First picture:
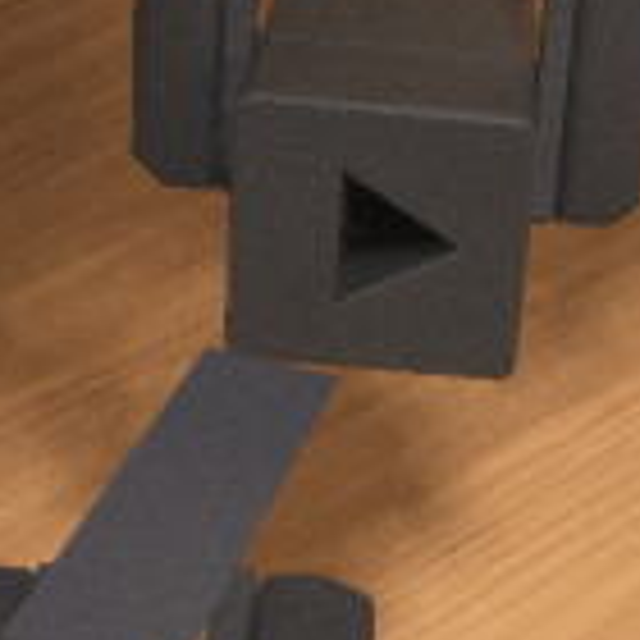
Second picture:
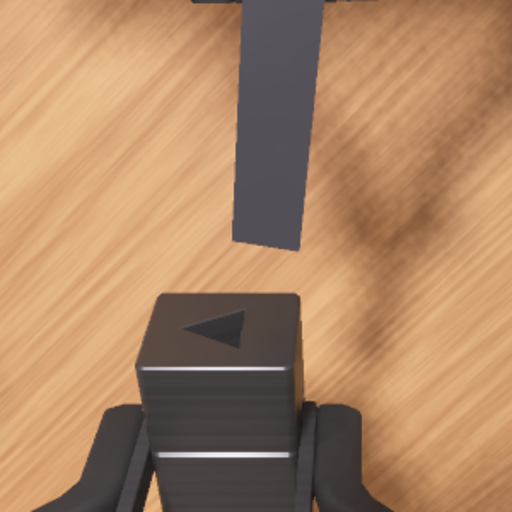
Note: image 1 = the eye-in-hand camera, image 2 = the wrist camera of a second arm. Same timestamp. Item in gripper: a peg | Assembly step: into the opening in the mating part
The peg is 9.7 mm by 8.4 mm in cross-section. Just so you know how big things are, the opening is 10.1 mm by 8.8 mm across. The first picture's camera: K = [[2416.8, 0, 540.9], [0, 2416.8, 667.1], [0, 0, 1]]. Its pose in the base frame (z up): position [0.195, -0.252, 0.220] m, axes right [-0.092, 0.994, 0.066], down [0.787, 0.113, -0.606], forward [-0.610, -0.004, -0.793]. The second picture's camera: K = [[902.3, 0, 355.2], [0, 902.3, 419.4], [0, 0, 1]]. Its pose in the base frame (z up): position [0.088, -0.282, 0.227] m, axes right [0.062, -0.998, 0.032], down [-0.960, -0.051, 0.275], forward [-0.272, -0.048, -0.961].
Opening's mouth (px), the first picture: (378, 243)
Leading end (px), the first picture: (268, 398)
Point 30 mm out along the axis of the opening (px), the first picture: (355, 408)
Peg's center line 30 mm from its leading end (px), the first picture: (161, 574)
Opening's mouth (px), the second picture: (221, 327)
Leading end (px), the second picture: (268, 236)
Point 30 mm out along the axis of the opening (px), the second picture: (198, 121)
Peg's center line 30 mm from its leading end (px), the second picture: (284, 21)
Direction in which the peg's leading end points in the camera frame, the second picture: [-0.13, 0.75, 0.65]
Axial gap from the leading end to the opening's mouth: 9.8 mm
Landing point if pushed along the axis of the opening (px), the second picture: (272, 295)
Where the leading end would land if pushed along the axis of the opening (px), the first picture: (280, 345)

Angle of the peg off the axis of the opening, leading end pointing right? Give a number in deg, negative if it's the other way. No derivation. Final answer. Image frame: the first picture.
7.5

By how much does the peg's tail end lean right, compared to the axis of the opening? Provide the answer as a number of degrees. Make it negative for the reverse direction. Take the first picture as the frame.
-7.5

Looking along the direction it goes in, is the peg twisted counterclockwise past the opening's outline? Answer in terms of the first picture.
Yes.

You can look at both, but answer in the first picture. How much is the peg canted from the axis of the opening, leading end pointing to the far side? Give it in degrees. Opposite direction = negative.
1.1

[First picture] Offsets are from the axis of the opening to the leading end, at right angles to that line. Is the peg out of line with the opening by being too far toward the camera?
No

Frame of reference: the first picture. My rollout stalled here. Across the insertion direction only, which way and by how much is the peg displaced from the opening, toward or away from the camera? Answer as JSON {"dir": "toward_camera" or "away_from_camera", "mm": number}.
{"dir": "away_from_camera", "mm": 9.3}

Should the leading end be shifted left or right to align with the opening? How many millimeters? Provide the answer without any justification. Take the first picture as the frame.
Right, 5.7 mm

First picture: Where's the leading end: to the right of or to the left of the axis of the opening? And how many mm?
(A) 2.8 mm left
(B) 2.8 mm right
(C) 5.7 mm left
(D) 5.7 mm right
C

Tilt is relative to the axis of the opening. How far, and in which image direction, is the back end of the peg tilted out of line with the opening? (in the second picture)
7.0° to the right

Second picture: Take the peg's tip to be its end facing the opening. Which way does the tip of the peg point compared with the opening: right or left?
Left

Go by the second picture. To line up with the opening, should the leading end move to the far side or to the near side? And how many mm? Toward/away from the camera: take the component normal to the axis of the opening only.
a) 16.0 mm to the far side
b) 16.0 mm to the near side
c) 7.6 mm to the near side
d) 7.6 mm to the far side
c

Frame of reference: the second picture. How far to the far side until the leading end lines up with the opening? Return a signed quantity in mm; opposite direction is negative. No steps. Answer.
-7.6
